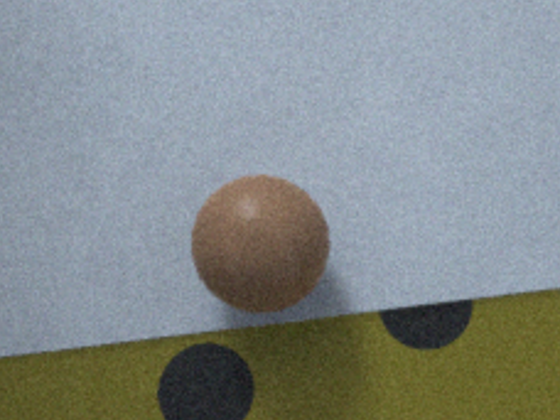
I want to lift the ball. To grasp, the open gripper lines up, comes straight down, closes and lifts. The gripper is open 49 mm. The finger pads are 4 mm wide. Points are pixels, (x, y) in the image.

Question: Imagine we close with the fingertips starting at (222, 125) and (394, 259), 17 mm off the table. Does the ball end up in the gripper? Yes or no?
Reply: No
